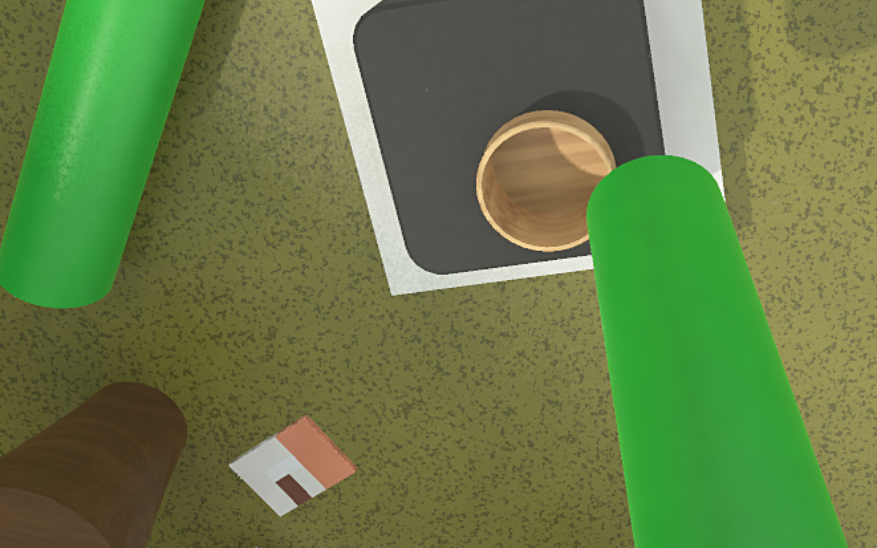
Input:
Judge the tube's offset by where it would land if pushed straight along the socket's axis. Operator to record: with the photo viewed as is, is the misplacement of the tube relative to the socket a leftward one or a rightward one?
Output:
Rightward

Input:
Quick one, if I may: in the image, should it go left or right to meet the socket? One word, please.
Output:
left

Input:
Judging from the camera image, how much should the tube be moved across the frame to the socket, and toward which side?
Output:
23.5 mm toward the left

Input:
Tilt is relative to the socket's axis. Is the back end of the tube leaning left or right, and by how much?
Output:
Right, 7°

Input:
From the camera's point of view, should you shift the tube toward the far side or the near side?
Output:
The far side

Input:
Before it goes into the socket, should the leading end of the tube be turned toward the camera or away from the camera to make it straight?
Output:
away

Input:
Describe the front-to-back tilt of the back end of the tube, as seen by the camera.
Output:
Leaning away from the camera

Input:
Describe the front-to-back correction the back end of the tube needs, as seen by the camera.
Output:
Leaning toward the camera
